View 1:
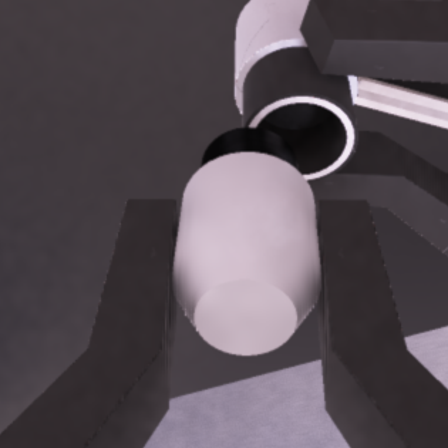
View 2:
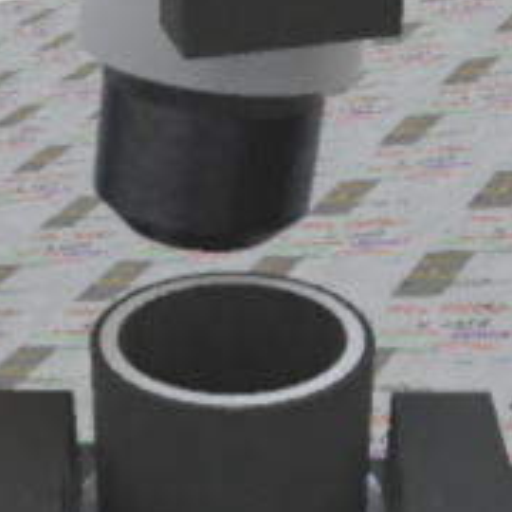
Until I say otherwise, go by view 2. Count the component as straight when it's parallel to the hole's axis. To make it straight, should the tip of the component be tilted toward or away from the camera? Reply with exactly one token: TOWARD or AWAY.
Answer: AWAY

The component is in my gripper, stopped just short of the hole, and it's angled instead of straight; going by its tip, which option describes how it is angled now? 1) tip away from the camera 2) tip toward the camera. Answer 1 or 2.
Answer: 2

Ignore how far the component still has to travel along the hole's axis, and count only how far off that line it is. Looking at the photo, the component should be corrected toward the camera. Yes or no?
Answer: Yes

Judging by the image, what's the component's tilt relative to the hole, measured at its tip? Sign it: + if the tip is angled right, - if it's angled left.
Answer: -7°

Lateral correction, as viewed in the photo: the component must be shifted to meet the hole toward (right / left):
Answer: Right

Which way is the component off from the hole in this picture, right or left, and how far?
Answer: Left, 2.6 mm

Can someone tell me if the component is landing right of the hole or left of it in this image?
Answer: It's landing left of it.
